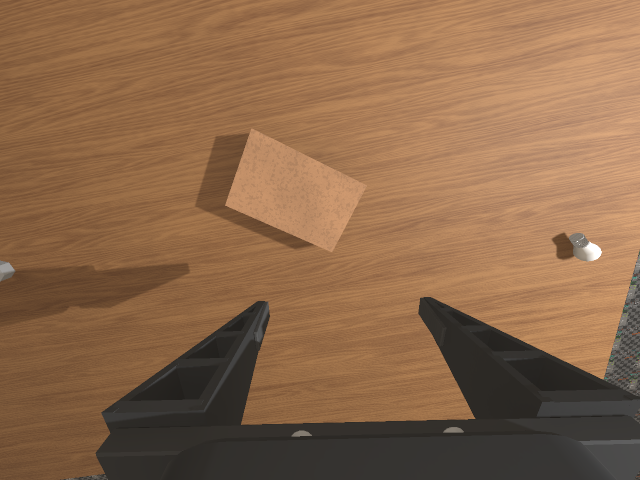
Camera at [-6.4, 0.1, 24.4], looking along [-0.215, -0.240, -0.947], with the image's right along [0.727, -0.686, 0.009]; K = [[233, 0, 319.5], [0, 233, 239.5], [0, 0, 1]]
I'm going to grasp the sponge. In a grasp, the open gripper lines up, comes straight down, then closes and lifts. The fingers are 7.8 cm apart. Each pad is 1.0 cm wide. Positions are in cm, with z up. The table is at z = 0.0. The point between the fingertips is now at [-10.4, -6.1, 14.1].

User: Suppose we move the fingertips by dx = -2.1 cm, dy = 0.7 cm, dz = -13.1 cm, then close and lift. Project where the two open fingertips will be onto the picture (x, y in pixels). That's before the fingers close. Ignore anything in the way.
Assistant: [275, 242] and [348, 240]

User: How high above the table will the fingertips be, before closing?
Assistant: 0.9 cm

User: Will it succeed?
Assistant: No.

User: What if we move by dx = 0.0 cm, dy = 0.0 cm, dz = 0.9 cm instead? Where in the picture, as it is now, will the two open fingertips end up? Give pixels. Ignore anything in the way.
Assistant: [265, 320] and [426, 316]

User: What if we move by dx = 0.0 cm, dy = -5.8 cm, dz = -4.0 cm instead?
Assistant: [337, 324] and [442, 321]

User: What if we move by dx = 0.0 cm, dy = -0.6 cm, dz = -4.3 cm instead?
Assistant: [287, 277] and [398, 274]

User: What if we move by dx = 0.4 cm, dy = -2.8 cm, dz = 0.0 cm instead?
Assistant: [311, 336] and [453, 332]
